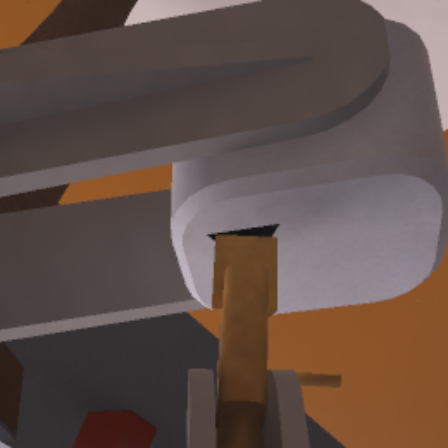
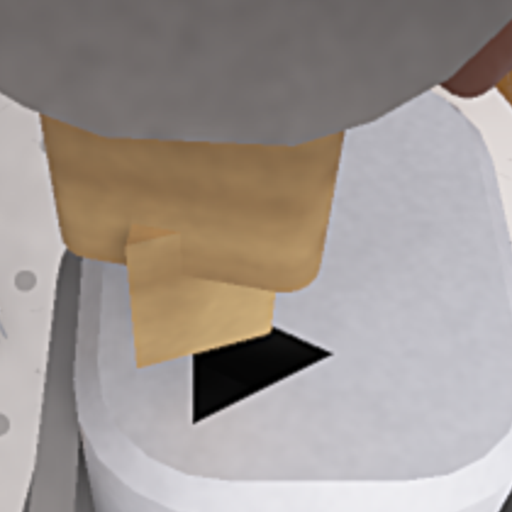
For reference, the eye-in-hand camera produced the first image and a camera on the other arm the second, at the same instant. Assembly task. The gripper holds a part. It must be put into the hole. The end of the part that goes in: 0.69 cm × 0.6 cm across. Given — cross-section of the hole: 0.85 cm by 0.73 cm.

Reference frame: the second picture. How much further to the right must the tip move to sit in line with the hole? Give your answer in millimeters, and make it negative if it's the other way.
2
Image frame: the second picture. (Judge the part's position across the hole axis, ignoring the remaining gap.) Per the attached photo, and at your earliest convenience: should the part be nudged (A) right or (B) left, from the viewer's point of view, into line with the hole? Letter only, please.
A
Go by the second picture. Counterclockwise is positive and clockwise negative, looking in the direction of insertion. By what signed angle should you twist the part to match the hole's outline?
+13°
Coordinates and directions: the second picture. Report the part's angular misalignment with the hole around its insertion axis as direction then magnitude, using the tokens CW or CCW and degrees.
CW 13
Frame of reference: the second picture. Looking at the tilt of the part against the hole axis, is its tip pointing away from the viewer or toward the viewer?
away
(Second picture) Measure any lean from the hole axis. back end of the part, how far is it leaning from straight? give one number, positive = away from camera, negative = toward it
-3°
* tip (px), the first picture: (245,247)
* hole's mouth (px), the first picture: (245,243)
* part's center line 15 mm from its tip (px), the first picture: (241,360)
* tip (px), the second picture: (192,320)
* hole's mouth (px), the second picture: (239,354)
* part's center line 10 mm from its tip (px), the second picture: (191,188)
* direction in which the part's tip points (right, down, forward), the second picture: [0.02, 0.51, 0.86]
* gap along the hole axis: 3 mm
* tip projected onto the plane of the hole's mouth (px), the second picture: (192,351)
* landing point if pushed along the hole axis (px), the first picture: (244,228)
